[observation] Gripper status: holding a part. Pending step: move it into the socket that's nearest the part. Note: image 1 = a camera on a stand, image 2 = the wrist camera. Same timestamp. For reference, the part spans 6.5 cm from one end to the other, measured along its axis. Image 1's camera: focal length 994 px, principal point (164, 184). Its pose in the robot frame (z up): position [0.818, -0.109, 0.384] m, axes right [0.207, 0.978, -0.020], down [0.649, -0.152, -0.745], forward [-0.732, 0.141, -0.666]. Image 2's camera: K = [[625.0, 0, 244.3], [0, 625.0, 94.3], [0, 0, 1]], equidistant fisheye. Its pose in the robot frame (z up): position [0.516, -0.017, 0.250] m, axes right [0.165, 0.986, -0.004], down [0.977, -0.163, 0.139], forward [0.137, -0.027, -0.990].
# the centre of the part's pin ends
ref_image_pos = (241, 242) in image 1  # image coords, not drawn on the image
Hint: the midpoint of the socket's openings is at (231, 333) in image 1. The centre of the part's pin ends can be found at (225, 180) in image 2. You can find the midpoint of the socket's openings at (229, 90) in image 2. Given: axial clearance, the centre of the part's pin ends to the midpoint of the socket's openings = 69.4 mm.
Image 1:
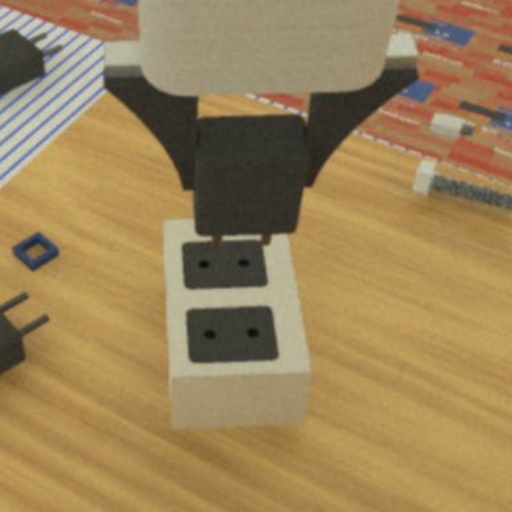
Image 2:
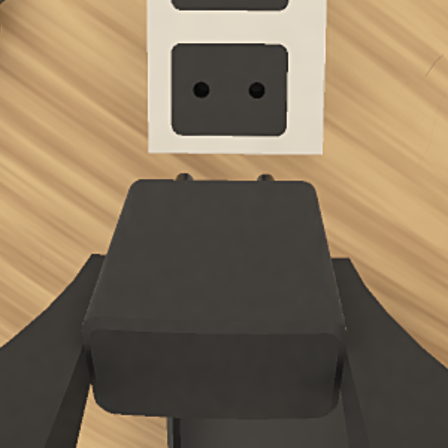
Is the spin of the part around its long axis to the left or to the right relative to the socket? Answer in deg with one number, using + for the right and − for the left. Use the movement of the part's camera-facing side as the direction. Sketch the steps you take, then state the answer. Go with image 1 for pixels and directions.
Across its leading end, its midline runs from (211, 243) to (270, 241)
Matched to the socket, that would run from (211, 243) to (270, 241)
So it's rolled about 0°
So: 0
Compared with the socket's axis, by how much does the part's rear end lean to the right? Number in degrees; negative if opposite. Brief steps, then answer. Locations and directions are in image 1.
Leading end at (241, 242)
50 mm back along its center line: (249, 163)
If it were straight, that would be at (245, 143)
The difference has a component of 4.4 px to the right
At about 2.84 px/mm, that's 4.4 / 2.84 = 1.5 mm
Its rear end leans asin(1.5 / 50) = 2° that way, so its leading end points to the left
So: 2
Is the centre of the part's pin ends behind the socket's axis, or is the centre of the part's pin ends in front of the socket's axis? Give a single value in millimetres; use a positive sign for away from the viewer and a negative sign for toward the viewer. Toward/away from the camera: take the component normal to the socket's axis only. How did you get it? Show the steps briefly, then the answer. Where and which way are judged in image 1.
Leading end at (241, 242), socket at (231, 333)
Gap along the axis ≈ 69.4 mm
Pushed straight in, it lands at (236, 355)
Its miss has a component of 21.3 px toward the viewer
Scale that way ≈ 1.78 px/mm
Offset = 21.3 / 1.78 = 12.0 mm
So: -12.0
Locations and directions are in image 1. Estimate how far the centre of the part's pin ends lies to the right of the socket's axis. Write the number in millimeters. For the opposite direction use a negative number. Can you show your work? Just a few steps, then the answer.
Leading end at (241, 242), socket at (231, 333)
Gap along the axis ≈ 69.4 mm
Pushed straight in, it lands at (236, 355)
Its miss has a component of 5.7 px to the right
Scale that way ≈ 2.28 px/mm
Offset = 5.7 / 2.28 = 2.5 mm
So: 2.5
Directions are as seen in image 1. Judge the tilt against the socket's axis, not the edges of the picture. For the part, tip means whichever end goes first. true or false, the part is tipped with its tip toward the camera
false
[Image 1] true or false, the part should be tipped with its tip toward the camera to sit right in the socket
true
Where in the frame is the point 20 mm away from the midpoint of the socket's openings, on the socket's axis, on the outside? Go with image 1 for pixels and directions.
(232, 303)
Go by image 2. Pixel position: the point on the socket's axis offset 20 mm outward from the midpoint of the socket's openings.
(227, 98)
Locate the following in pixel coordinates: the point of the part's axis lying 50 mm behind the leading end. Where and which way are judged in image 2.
(217, 316)
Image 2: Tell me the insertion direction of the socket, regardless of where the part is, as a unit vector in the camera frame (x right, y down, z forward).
[0.00, -0.14, 0.99]
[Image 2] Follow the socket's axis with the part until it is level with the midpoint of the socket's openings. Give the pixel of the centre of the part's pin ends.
(232, 125)
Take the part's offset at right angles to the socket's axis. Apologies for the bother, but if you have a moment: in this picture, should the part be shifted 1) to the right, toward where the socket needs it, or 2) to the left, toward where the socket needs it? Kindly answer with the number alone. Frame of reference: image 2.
2
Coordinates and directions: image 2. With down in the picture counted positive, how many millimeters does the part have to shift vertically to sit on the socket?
-12.2 mm
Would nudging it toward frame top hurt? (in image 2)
No
